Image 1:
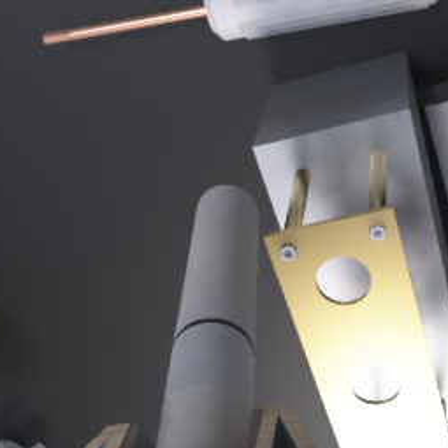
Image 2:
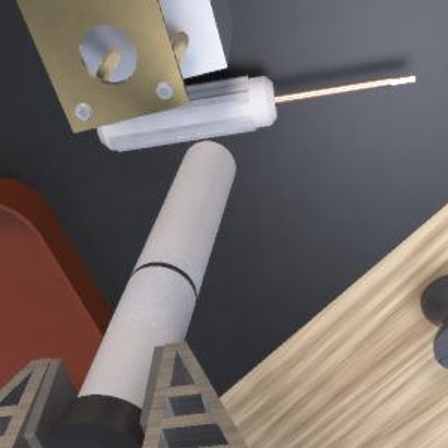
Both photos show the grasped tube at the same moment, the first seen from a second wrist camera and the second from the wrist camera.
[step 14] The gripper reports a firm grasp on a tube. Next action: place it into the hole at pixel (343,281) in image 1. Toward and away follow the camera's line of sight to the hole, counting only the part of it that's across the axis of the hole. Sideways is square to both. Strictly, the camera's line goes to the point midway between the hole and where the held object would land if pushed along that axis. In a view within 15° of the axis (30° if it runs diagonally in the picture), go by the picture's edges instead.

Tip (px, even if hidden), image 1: (228, 212)
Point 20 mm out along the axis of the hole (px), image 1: (340, 321)
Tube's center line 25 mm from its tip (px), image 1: (223, 260)
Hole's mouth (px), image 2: (108, 55)
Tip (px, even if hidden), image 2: (210, 164)
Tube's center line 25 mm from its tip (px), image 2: (193, 208)
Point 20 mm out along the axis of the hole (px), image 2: (94, 80)
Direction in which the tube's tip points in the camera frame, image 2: [0.12, -0.66, 0.74]
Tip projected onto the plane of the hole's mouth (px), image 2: (212, 147)
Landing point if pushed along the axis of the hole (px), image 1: (235, 191)
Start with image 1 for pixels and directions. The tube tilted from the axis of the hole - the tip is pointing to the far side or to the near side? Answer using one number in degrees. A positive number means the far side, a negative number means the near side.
3
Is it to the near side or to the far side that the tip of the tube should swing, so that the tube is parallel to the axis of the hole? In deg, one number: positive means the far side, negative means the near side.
-3
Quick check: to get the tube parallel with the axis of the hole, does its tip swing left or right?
Right
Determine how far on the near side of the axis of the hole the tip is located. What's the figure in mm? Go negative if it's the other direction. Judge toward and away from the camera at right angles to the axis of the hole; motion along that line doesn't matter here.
19
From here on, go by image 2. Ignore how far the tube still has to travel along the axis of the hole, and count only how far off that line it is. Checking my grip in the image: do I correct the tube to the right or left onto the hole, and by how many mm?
Left, 36 mm
